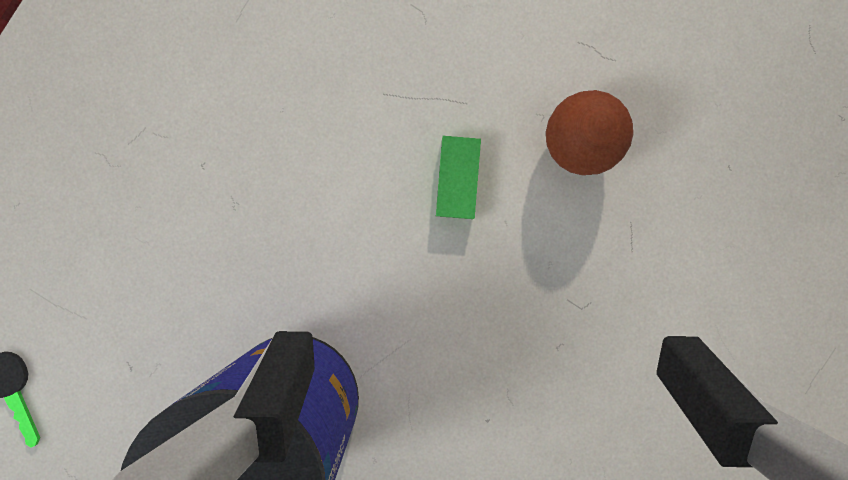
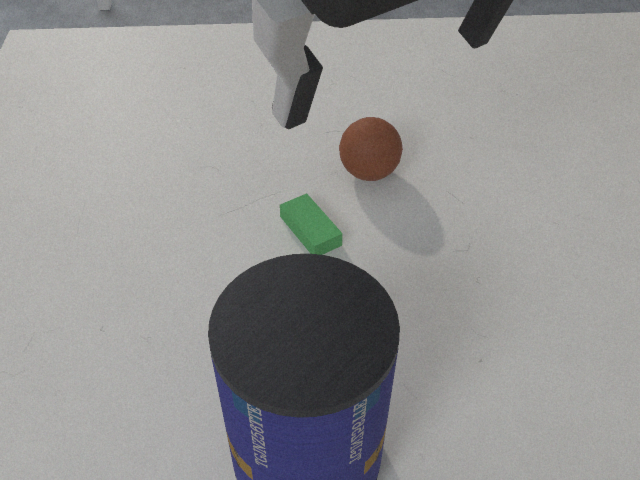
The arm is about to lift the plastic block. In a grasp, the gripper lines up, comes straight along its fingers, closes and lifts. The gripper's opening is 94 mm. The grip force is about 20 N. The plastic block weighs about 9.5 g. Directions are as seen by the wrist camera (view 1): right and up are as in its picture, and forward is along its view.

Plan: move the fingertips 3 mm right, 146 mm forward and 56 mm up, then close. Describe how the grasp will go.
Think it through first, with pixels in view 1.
Open fingertips: (375, 192) and (545, 195)
Their height above the table: 9 mm
Way in: clear.
The fingers overlap it by 5 mm from their tips.
Width at the pads: 20 mm
Once gripped, the pads press on it head-on.
Weight: about 9.5 g
Center of mass: (457, 178)
The pads can hold that.
Answer: It's held firmly, and lifts cleanly.
